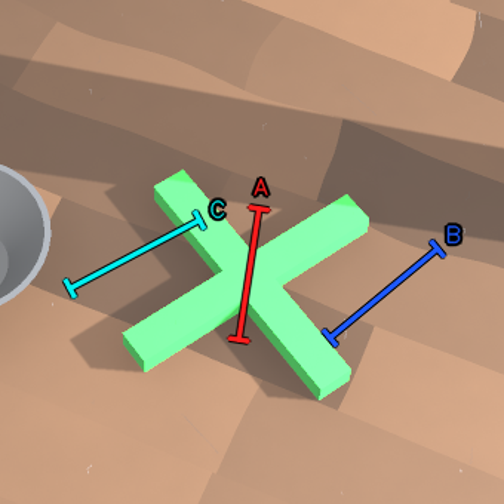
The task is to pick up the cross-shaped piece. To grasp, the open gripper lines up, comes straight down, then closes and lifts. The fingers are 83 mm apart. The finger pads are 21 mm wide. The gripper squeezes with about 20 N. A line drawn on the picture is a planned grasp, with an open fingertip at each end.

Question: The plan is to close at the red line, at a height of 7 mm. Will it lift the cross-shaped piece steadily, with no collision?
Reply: Yes.
